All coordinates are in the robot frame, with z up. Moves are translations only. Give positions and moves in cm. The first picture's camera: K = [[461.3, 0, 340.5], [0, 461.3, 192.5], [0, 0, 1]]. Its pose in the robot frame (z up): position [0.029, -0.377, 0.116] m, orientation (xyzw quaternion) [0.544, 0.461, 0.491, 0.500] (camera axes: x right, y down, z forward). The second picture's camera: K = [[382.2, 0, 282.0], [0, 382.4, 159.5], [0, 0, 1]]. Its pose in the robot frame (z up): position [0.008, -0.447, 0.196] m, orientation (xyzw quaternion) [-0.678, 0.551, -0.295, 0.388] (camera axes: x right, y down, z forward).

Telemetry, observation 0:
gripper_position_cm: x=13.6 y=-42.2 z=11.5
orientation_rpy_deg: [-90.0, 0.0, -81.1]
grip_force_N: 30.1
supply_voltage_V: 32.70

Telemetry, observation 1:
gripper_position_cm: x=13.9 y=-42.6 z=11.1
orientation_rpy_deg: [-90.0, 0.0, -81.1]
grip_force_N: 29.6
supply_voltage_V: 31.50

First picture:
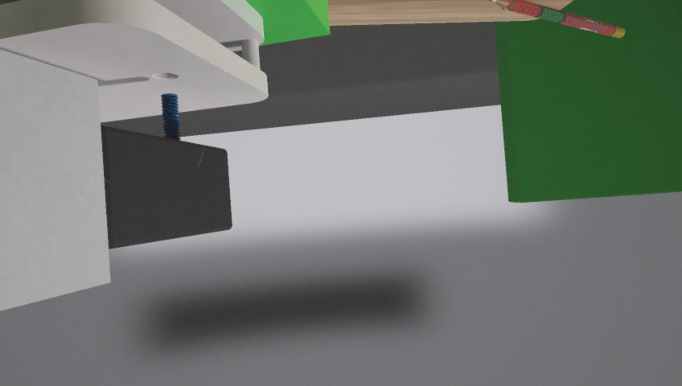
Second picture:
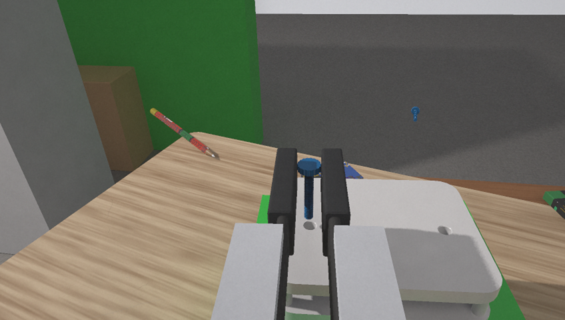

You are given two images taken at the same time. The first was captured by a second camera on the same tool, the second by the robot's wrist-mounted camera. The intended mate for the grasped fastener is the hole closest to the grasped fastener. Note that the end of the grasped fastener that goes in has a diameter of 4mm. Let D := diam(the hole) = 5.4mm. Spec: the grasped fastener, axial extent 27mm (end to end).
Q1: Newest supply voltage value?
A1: 31.50 V

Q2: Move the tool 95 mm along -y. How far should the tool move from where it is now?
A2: x=0.0 y=-9.5 z=0.0
